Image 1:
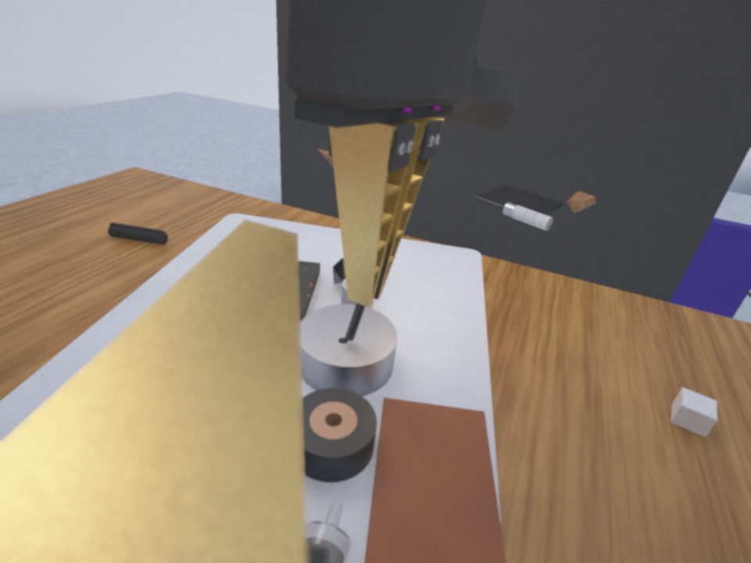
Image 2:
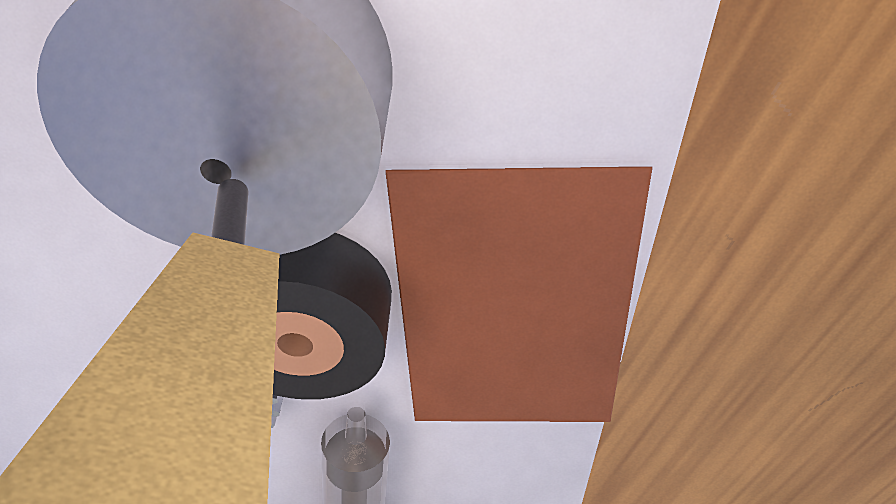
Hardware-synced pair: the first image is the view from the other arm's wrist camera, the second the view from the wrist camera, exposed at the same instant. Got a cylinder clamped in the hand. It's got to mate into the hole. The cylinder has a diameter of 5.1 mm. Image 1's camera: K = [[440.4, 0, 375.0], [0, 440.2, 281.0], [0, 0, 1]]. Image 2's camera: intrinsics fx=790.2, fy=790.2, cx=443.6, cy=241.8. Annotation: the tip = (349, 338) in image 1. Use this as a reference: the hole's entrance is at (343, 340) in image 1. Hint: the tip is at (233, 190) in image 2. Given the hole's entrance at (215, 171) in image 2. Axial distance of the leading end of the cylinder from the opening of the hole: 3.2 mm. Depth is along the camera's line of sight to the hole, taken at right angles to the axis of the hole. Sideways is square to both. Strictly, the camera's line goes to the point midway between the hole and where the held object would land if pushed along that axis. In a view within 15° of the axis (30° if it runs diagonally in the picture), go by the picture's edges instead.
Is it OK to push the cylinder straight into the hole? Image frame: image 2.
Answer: No. Tilt the cylinder's back end 7 degrees left and 13 degrees away from the camera, pivoting on its tip. Shift the cylinder 3.8 mm left. Then push it straight in.
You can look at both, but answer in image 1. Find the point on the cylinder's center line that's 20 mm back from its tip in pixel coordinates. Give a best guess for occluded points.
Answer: (360, 307)
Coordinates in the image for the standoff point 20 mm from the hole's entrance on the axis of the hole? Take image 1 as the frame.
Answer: (345, 310)
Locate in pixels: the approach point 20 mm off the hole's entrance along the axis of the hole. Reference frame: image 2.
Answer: (183, 250)
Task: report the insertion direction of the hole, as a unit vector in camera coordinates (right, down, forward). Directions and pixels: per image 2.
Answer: [0.04, -0.67, 0.74]
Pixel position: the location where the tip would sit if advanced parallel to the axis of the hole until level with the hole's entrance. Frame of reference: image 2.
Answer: (237, 178)
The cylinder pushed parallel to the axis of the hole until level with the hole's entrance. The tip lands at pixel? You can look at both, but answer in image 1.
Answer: (348, 343)
